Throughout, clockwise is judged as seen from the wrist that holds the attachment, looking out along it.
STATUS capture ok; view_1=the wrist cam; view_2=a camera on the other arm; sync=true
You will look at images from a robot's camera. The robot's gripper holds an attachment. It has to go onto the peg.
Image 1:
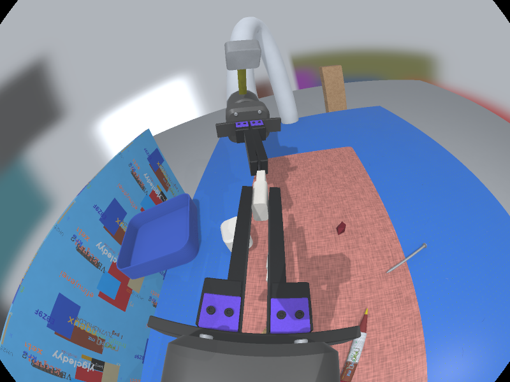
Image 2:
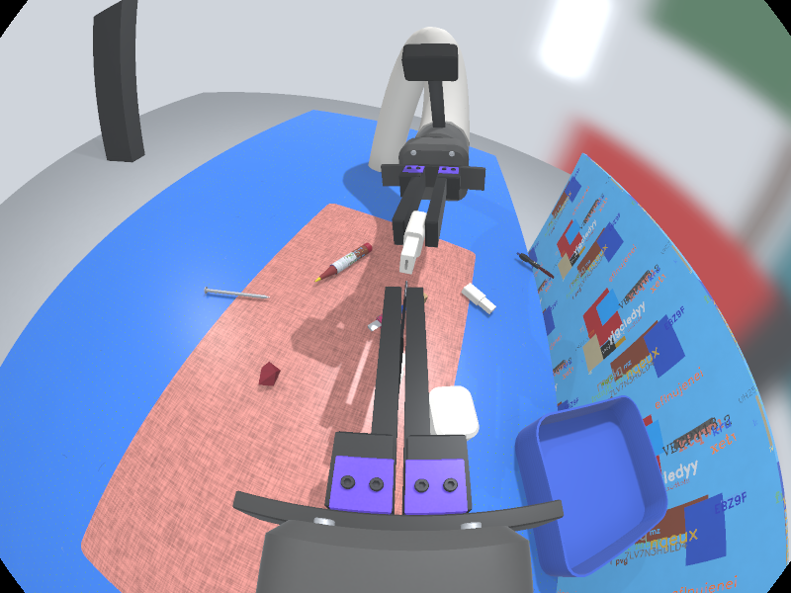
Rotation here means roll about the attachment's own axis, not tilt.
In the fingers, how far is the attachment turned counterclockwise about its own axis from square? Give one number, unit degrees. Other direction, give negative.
8
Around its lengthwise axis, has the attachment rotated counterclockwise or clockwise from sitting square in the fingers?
Counterclockwise
